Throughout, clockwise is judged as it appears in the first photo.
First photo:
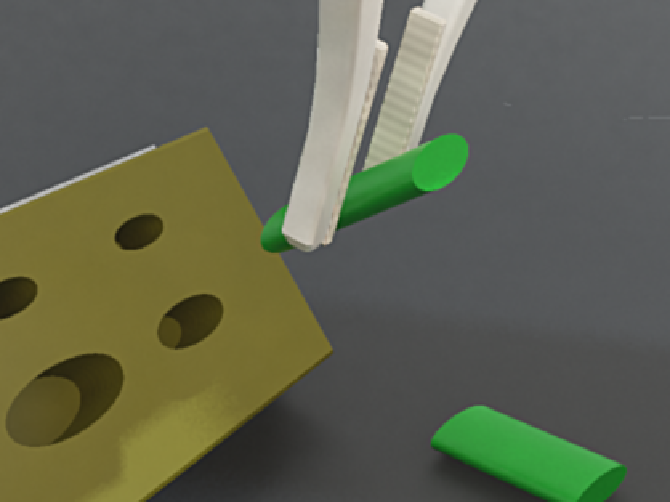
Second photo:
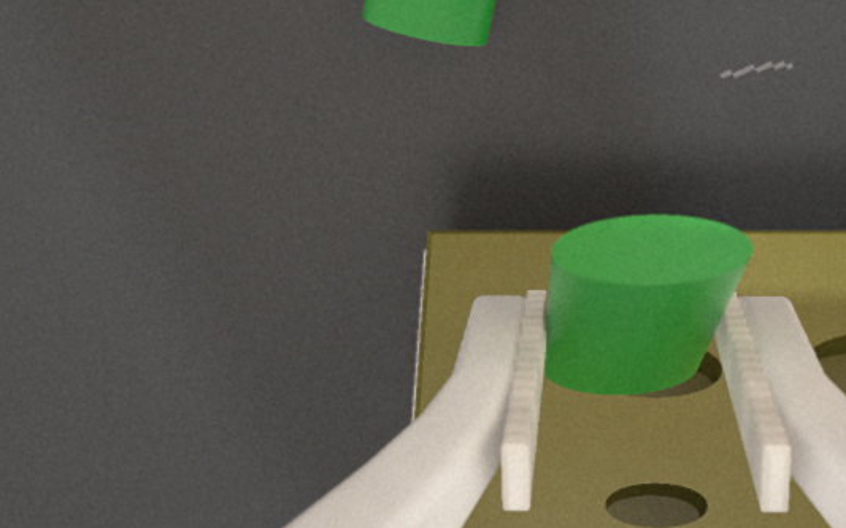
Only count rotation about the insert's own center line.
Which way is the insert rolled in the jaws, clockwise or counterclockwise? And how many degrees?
counterclockwise, 4 deg
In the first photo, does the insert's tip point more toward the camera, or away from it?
away
